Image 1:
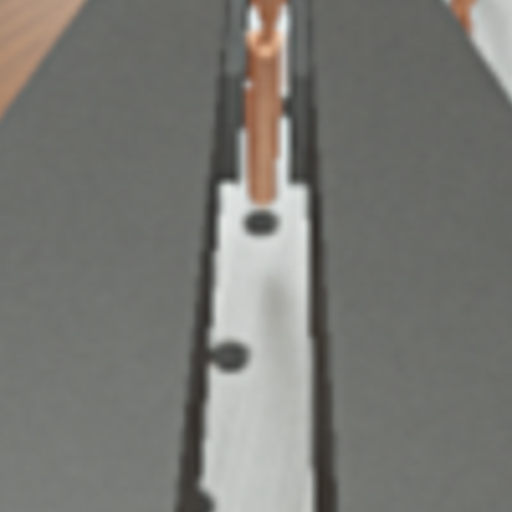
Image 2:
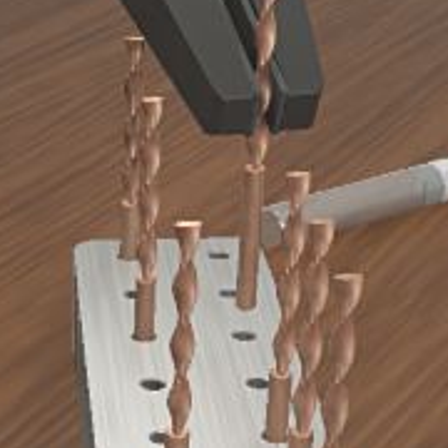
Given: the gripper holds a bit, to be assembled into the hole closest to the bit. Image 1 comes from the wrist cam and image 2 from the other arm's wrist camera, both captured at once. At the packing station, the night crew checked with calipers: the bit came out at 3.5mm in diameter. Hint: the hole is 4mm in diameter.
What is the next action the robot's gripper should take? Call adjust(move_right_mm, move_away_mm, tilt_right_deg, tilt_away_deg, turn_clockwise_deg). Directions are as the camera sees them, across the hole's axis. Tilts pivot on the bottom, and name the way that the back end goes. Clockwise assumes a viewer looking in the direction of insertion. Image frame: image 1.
adjust(-0.1, 0.1, 0, 0, 0)
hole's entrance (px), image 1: [261, 221]
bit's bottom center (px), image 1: [262, 195]
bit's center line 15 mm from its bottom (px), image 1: [264, 110]
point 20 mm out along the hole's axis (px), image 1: [263, 112]
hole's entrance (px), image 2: [243, 335]
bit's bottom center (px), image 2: [245, 307]
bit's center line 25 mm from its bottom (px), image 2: [255, 172]
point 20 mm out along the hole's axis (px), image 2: [251, 230]
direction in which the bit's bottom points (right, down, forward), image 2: [0.03, 0.87, 0.49]
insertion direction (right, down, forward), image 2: [0.03, 0.87, 0.49]
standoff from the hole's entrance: 5.4 mm
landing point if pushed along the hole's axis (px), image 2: [243, 334]
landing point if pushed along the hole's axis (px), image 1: [262, 222]
